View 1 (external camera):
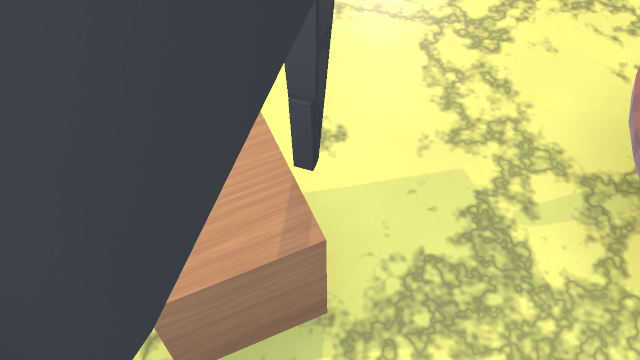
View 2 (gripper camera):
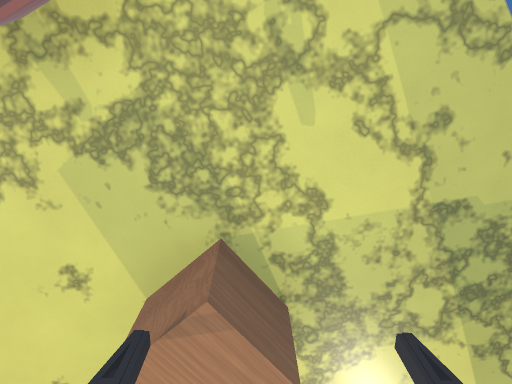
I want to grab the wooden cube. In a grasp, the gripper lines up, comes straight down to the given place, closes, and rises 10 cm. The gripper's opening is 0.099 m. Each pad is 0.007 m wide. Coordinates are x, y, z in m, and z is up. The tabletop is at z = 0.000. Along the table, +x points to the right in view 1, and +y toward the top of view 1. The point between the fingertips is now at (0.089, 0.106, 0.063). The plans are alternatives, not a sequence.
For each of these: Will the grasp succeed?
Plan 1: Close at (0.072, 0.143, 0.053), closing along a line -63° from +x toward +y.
Yes.
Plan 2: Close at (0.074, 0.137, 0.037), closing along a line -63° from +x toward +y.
Yes.
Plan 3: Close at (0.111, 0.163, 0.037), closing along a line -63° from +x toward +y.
No.
